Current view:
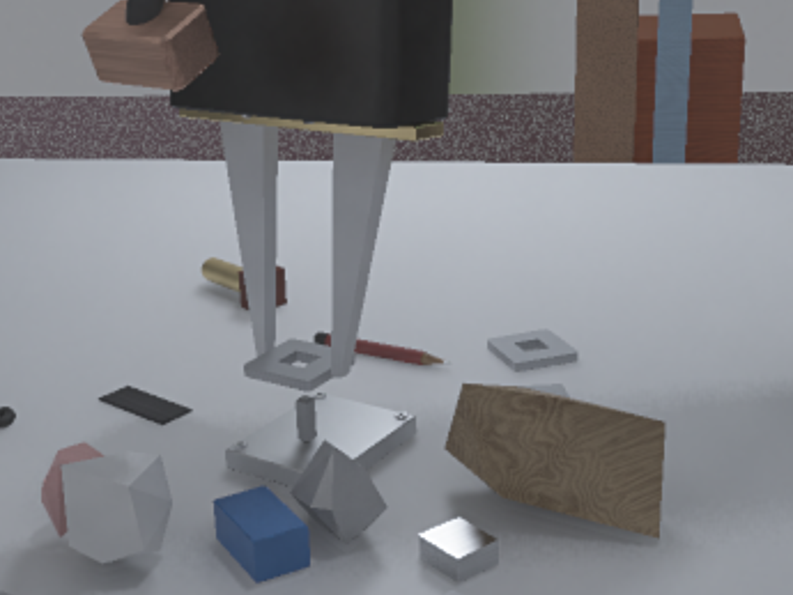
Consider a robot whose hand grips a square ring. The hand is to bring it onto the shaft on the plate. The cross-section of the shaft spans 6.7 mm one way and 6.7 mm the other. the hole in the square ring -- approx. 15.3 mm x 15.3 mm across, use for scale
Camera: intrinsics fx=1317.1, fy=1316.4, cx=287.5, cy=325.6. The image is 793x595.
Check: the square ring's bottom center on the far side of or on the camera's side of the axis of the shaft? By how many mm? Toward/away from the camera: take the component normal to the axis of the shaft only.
Unclear from this view: somewhere between 3.0 mm to the camera's side and 9.0 mm to the far side. I'd look again from closer, or from another side.
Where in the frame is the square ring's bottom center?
[300, 369]
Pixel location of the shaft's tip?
[304, 396]
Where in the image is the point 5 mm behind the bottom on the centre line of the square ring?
[299, 360]
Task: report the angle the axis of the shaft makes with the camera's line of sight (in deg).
66
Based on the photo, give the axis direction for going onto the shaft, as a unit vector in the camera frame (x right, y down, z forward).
[0.06, 0.93, 0.36]
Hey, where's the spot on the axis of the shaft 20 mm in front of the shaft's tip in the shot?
[302, 358]
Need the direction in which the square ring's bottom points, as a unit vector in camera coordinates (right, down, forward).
[0.06, 0.93, 0.36]
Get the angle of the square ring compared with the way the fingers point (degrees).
7
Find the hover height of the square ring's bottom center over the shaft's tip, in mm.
14.7
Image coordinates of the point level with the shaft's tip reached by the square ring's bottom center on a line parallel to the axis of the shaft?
[302, 397]
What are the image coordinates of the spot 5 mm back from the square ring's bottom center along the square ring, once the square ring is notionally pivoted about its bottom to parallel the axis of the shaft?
[299, 360]
